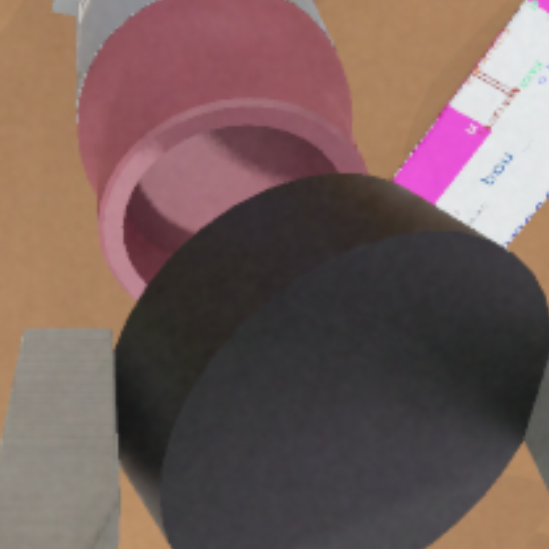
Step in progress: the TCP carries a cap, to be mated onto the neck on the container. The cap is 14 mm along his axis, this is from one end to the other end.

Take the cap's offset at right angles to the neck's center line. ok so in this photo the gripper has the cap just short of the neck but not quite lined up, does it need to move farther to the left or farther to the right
farther to the left

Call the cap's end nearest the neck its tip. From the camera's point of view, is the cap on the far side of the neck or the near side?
The near side

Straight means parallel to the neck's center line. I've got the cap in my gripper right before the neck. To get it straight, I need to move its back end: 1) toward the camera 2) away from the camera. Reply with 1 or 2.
2

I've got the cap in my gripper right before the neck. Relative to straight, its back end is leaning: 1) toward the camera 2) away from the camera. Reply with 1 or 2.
1

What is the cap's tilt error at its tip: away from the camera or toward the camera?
The tip is off by 2° away from the camera.

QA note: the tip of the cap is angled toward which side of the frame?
Left

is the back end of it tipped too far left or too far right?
right

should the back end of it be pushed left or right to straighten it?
left
